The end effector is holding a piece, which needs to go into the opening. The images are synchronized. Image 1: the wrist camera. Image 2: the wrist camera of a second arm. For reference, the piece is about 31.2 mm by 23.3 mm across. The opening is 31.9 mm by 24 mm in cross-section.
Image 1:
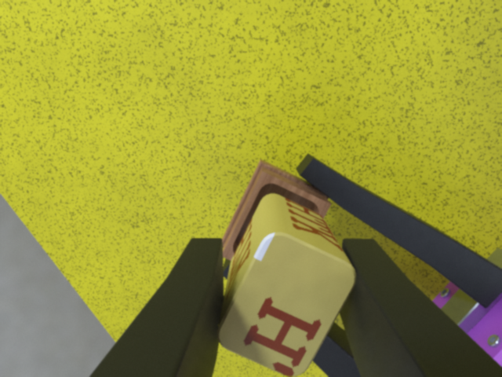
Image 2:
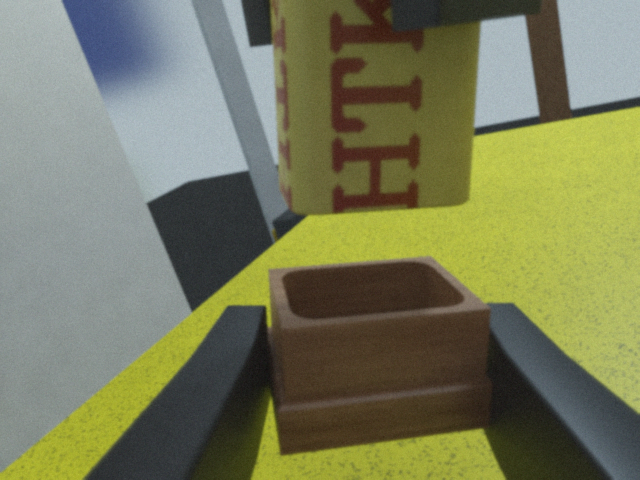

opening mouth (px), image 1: (275, 230)
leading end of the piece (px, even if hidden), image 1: (277, 245)
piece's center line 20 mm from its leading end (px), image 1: (280, 266)
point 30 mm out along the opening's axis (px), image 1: (278, 257)
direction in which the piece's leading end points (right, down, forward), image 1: [0.02, -0.19, 0.98]
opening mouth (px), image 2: (368, 286)
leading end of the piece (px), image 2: (369, 196)
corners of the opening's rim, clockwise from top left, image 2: (279, 271), (425, 259), (473, 304), (293, 321)
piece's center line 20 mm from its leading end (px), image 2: (369, 81)
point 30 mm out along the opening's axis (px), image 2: (369, 127)
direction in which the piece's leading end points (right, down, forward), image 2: [0.02, 0.95, 0.31]
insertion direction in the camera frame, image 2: [0.02, 0.95, 0.31]
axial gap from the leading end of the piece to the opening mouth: 18 mm
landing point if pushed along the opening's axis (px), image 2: (368, 286)
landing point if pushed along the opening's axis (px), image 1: (275, 230)
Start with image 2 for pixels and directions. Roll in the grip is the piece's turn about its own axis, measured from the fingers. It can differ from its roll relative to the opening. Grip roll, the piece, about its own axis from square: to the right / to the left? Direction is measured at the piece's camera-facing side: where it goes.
left
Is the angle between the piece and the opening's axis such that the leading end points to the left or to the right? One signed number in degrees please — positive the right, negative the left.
0
